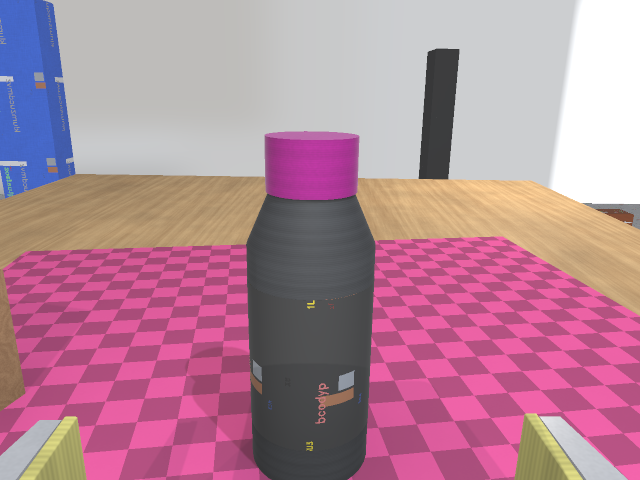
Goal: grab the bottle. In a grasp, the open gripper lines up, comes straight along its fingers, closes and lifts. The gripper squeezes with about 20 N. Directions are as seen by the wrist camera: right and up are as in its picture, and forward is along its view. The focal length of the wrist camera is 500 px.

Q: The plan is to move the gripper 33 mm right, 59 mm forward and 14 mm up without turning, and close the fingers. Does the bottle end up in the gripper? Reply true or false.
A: false

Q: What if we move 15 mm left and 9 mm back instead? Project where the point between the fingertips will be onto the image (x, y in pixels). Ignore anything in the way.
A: (220, 470)

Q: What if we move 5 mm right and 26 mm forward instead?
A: (326, 405)
